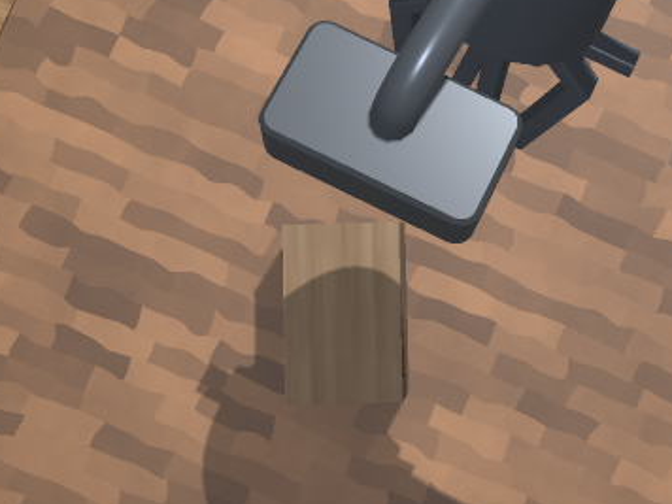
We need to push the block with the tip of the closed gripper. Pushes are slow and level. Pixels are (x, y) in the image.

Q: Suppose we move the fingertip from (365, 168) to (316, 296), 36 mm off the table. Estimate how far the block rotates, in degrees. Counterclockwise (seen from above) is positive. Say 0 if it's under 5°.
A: 12
